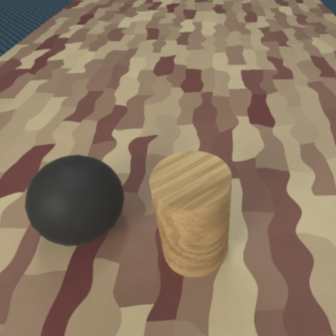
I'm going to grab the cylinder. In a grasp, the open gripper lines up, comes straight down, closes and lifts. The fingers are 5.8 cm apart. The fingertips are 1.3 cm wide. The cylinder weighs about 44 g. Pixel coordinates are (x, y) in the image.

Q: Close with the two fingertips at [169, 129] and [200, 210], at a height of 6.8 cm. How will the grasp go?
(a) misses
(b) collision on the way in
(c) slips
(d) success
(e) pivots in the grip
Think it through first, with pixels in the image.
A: Way in: clear.
Between the pads: nothing. They close 0.8 cm short of it.
Answer: a
